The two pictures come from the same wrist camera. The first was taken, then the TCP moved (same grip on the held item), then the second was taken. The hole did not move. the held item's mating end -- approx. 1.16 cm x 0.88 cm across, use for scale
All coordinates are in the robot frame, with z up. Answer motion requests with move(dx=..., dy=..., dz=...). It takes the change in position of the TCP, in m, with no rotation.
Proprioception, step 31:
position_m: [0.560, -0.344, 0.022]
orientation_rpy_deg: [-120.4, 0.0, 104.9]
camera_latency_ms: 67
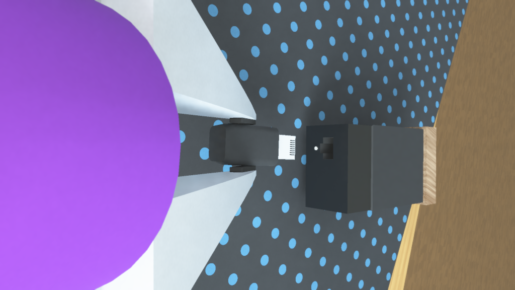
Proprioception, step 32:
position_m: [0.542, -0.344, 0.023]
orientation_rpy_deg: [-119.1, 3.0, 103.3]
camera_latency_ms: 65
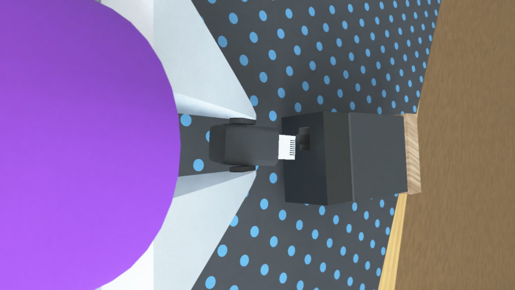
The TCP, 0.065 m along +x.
move(dx=0.065, dy=0.000, dz=0.000)

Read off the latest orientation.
[-119.1, 3.0, 103.3]

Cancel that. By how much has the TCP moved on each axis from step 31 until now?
[-0.018, 0.000, 0.001]
